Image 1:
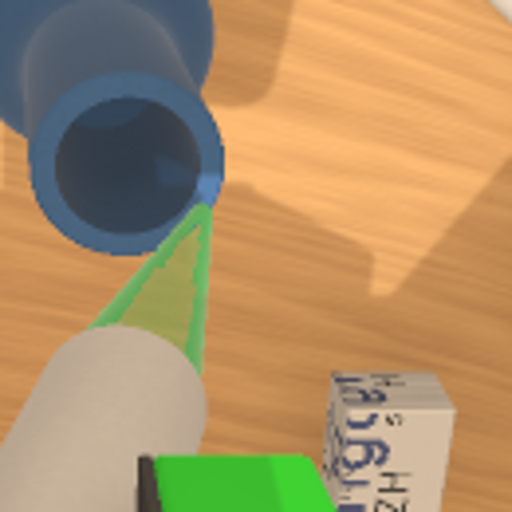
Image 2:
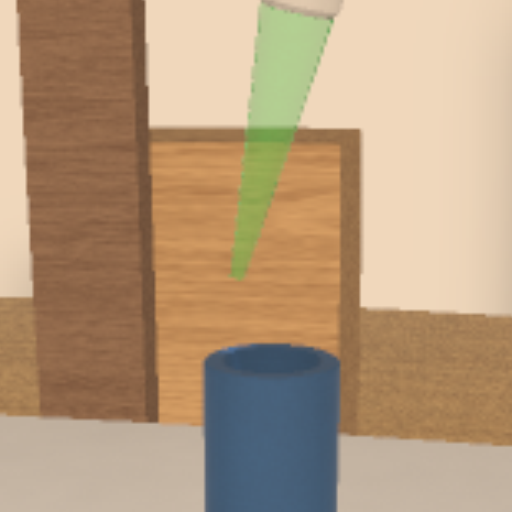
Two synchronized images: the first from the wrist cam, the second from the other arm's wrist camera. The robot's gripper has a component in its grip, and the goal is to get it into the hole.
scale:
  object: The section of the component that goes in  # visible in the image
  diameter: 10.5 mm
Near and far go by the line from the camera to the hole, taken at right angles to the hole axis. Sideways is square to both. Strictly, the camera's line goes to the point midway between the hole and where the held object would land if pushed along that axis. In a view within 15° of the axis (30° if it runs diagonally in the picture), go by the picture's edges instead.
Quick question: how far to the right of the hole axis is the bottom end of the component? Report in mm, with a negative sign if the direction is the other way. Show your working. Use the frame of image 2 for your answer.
Leading end at (237, 277), hole at (271, 359)
Gap along the axis ≈ 11.8 mm
Pushed straight in, it lands at (237, 353)
Its miss has a component of 33.7 px left
Scale that way ≈ 6.64 px/mm
Offset = 33.7 / 6.64 = 5.1 mm
Answer: -5.1
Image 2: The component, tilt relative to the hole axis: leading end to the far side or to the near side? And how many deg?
8° to the far side
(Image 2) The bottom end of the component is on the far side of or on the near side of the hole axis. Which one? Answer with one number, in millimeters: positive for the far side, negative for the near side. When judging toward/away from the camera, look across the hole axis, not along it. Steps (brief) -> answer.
Image 2: leading end at (237, 277), hole at (271, 359)
Image 1: leading end at (202, 213), hole at (128, 166)
Let g be the gap along the axis, d the offset away from image 2's camera, and s the offset to the right in image 2
s ≈ -5.1 mm
In image 2 it looks 12.3 mm out along the axis: 0.97 g + 0.26 d = 12.3
In image 1 it looks 6.2 mm out along the axis: 0.32 g + 0.93 d + 0.19 s = 6.2
Solving: g = 11.7 mm, d = 3.7 mm
Answer: 3.7
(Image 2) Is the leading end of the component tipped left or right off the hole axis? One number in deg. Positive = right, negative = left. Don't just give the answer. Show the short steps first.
Leading end at (237, 277)
30 mm back along its center line: (280, 84)
If it were straight, that would be at (232, 76)
The difference has a component of 47.7 px right
At about 7.01 px/mm, that's 47.7 / 7.01 = 6.8 mm
Its tail end leans asin(6.8 / 30) = 13° that way, so its leading end points left
Answer: -13
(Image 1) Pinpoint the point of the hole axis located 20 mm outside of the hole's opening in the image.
(146, 233)
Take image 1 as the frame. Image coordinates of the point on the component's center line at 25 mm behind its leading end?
(161, 310)
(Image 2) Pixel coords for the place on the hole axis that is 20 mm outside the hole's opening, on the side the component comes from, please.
(270, 226)
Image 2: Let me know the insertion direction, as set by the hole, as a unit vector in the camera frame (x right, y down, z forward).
[0.04, 0.92, 0.38]
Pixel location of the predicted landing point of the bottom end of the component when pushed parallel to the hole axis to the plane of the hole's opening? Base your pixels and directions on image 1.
(187, 176)
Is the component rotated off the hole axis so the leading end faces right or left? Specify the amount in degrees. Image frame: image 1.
14° right
